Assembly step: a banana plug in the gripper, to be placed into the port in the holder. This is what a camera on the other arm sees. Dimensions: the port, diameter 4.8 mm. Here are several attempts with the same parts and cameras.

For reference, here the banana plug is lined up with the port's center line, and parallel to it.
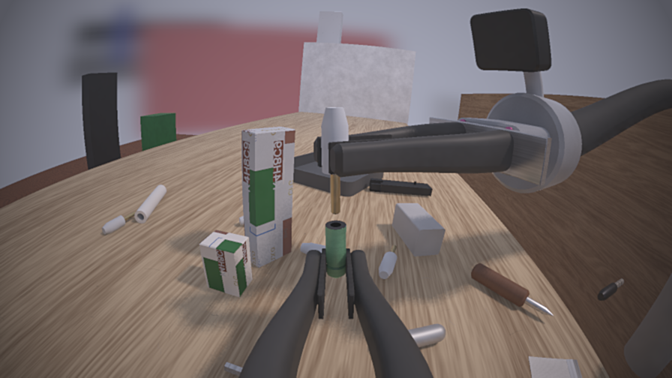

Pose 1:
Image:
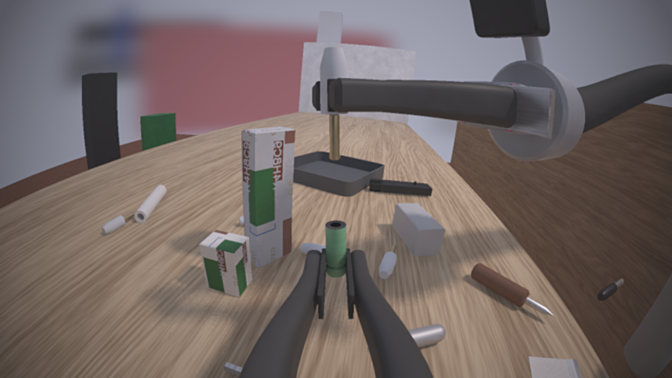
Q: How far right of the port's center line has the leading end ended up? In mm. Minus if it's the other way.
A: -0.1
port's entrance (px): (335, 224)
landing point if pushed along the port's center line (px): (335, 224)

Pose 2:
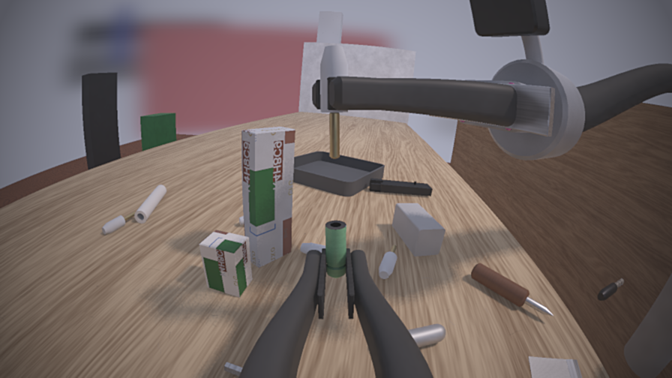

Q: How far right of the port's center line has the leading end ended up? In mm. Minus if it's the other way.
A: -0.1
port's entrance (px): (335, 224)
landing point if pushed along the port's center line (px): (335, 224)

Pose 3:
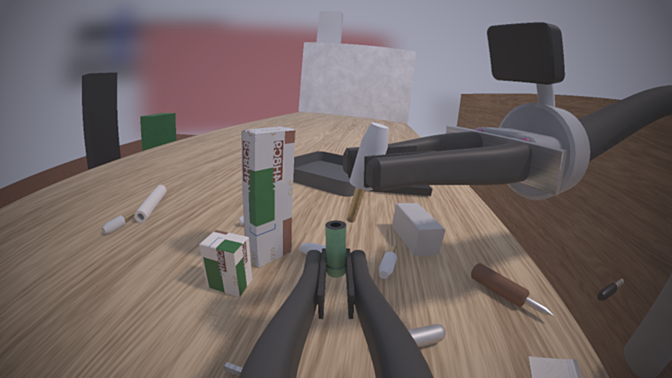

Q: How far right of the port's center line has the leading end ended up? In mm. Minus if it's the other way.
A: 6.3
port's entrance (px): (335, 224)
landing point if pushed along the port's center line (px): (350, 222)

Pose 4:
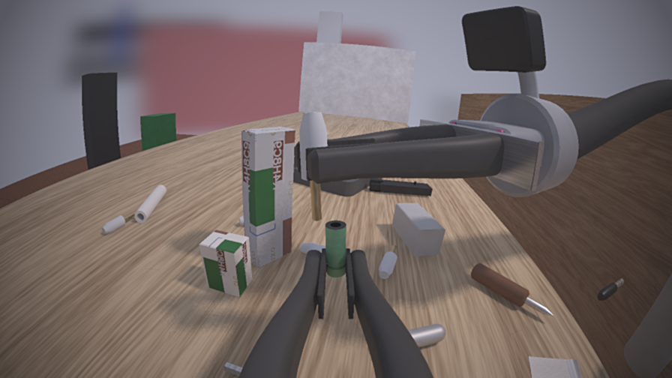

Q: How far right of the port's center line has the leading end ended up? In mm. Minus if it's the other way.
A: -7.8
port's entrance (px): (335, 224)
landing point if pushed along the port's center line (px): (317, 228)

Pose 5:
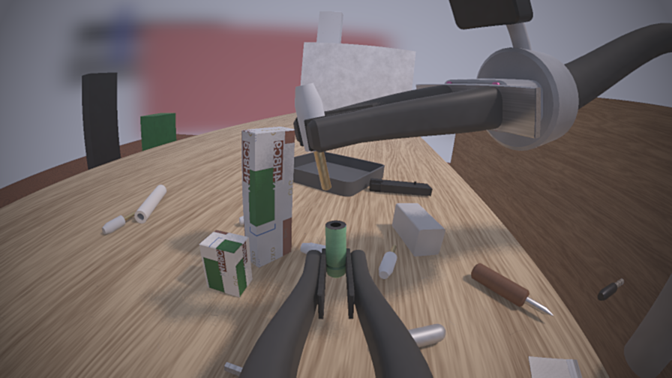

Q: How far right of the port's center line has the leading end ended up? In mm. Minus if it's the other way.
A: -3.4
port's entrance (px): (335, 224)
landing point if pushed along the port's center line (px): (327, 222)

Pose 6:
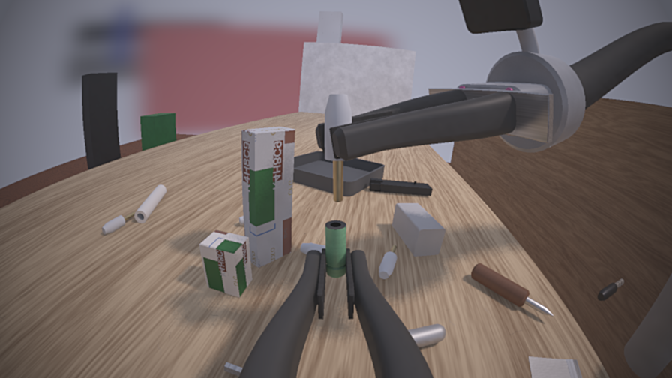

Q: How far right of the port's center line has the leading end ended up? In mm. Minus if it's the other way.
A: 1.1
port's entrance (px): (335, 224)
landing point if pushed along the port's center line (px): (338, 224)
